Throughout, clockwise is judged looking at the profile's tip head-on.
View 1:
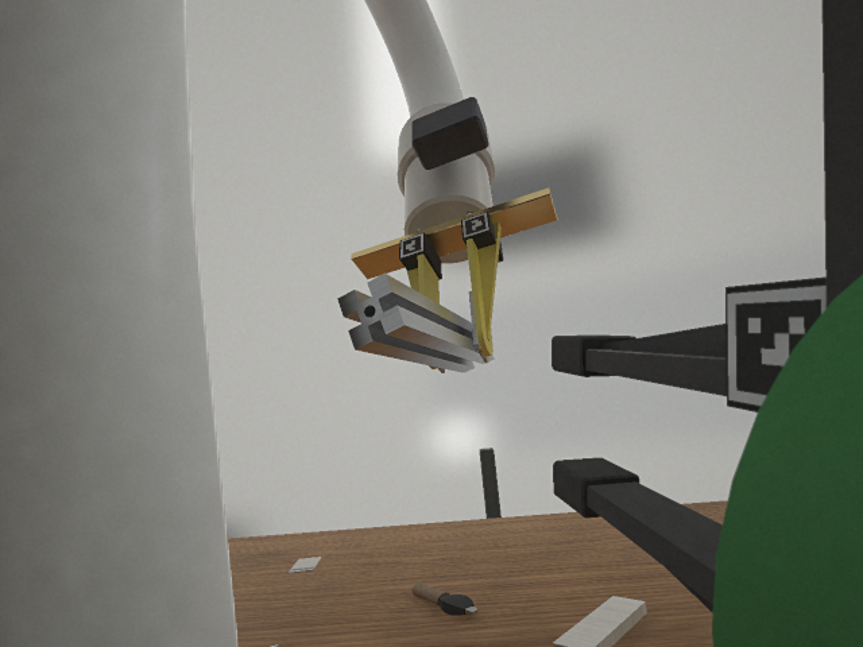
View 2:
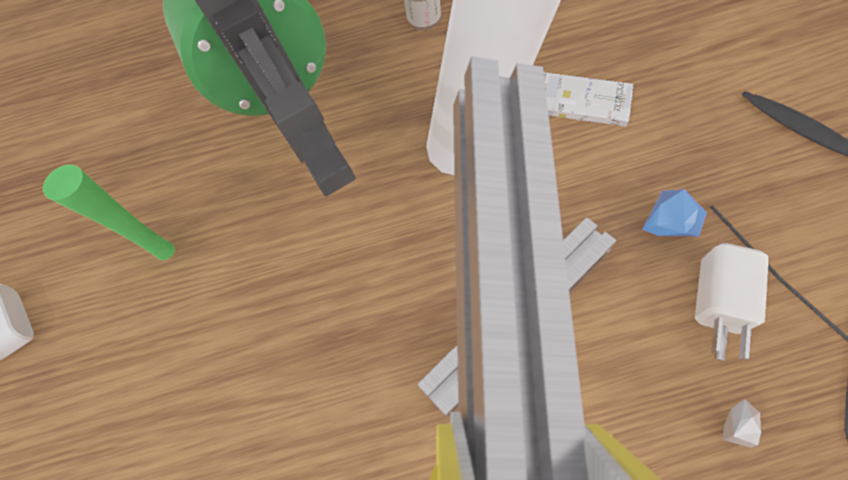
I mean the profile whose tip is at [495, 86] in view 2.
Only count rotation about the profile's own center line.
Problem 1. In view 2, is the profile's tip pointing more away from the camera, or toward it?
Away

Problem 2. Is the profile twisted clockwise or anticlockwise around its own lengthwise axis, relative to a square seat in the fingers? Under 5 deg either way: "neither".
Anticlockwise
